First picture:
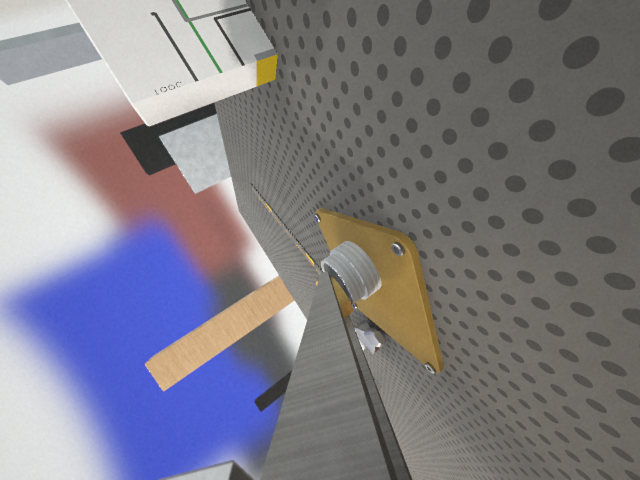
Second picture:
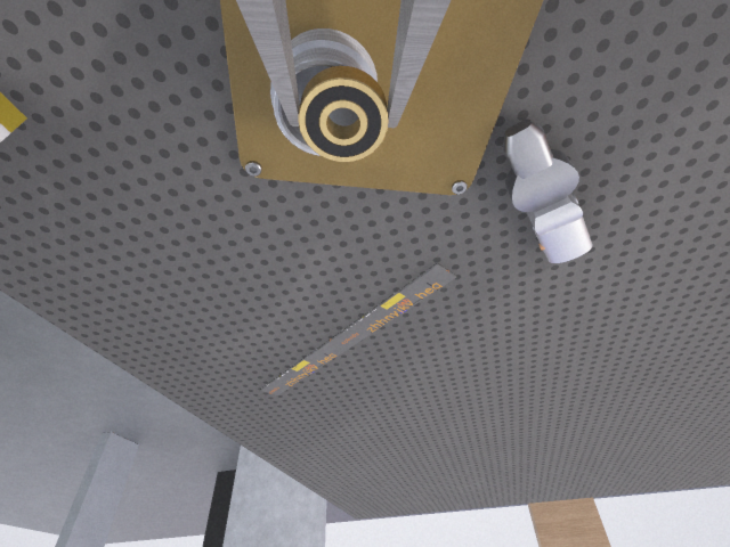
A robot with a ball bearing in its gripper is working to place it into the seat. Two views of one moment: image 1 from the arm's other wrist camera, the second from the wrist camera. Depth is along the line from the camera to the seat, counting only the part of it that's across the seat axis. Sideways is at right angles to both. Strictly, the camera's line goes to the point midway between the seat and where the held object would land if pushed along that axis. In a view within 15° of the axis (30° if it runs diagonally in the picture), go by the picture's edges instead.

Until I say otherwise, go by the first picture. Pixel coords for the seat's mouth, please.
(335, 283)
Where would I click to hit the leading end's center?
(339, 293)
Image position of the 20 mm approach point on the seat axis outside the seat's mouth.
(308, 302)
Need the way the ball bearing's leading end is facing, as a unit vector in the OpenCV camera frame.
[0.83, -0.50, 0.26]
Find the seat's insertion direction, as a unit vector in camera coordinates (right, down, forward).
[0.81, -0.51, 0.28]
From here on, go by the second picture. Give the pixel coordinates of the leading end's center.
(343, 110)
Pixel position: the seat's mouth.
(324, 112)
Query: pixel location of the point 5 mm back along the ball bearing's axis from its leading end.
(343, 118)
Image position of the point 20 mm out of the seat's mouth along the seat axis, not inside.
(321, 146)
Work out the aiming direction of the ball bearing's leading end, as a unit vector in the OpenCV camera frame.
[-0.01, -0.76, 0.65]
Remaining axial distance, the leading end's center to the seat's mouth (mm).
1.4 mm
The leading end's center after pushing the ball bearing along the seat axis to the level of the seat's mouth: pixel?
(344, 108)
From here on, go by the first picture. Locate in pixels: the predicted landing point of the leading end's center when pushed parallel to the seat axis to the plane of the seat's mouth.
(340, 291)
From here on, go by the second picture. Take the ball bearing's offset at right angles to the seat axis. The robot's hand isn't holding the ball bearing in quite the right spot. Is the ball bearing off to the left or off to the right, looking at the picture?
It's off to the right.
